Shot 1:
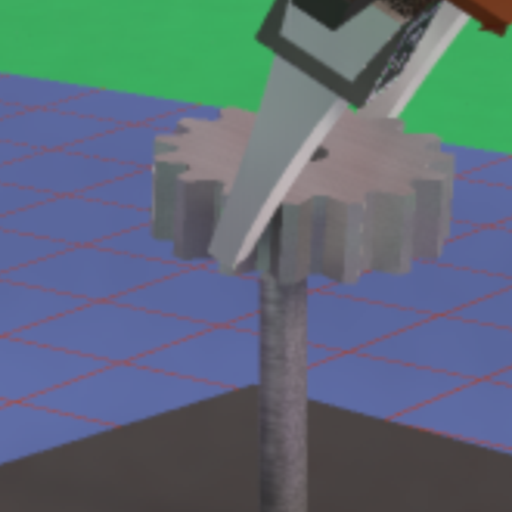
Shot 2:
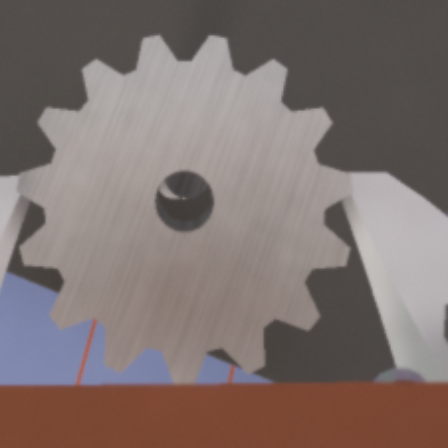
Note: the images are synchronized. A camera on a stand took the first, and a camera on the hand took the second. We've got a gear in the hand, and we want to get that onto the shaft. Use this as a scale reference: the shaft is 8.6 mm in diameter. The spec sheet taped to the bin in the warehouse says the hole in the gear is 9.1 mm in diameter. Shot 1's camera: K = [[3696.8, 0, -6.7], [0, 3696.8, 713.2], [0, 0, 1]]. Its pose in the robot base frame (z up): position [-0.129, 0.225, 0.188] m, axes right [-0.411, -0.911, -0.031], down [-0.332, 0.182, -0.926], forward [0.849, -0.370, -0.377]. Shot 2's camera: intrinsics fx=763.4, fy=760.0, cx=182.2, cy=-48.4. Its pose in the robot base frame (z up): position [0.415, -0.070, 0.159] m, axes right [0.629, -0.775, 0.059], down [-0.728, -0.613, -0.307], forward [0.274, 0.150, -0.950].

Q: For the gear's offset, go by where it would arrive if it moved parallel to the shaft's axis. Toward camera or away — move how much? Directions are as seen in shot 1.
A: 2.1 mm away from the camera.
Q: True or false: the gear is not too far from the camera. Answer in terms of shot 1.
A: True
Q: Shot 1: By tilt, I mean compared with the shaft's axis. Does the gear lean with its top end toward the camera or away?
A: toward
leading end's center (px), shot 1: (298, 230)
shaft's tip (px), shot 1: (283, 275)
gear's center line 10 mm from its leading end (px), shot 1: (301, 175)
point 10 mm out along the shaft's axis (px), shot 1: (282, 220)
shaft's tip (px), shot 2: (187, 174)
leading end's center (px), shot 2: (185, 193)
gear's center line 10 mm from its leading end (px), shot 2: (184, 198)
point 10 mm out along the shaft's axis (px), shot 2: (191, 172)
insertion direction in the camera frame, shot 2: [-0.06, 0.31, 0.95]
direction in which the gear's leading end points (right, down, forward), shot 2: [0.01, 0.22, 0.97]
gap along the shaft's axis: 8.7 mm
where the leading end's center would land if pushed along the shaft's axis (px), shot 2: (182, 193)
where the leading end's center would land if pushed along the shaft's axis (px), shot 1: (298, 278)
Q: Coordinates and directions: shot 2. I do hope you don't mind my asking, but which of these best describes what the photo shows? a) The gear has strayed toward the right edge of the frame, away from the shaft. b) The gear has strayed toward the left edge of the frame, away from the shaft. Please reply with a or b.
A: b
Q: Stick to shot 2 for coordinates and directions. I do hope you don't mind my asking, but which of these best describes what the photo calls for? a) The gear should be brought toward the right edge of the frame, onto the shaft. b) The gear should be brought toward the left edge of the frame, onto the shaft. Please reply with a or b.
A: a
